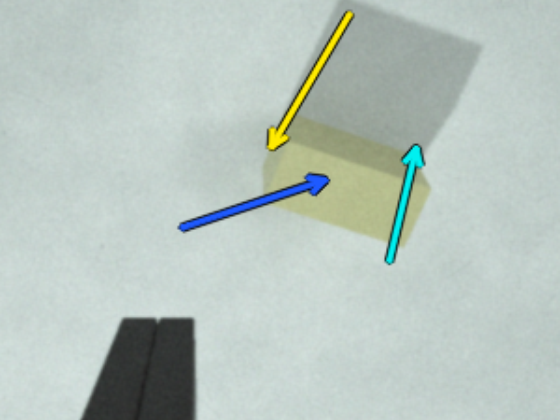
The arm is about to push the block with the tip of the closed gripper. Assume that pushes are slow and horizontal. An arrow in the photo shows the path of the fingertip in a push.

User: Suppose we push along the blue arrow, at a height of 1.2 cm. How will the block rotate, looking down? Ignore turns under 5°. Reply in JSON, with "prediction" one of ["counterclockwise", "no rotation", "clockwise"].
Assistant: {"prediction": "clockwise"}
